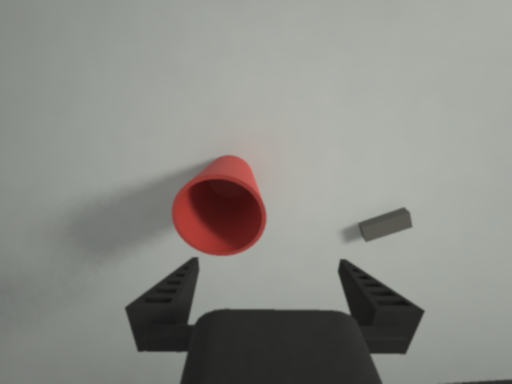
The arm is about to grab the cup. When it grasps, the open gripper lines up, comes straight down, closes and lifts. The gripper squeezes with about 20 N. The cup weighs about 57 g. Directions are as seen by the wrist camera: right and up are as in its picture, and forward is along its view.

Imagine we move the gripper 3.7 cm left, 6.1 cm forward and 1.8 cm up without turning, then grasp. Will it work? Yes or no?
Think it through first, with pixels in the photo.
Open fingertips: [172, 221] and [271, 222]
Their height above the table: 6.8 cm
Way in: clear.
The fingers overlap it by 1.8 cm from their tips.
Width at the pads: 7.1 cm
Once gripped, the pads press on it about 10° from head-on.
Weight: about 57 g
Center of mass: [225, 193], 1.5 cm horizontally from the middle of where it's gripped
The pads can hold that.
Answer: Yes
